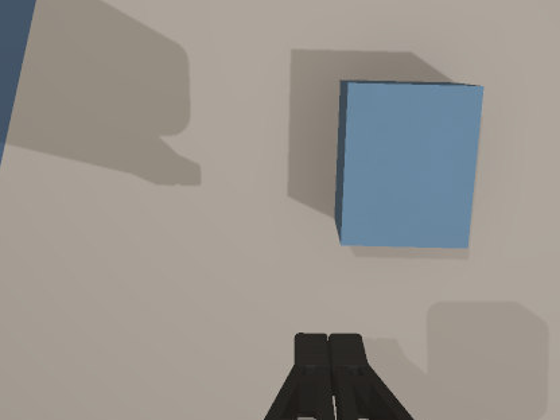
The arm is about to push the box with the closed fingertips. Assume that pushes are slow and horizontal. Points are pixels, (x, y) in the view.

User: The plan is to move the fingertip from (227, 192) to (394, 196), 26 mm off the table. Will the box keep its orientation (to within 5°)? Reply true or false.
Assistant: false
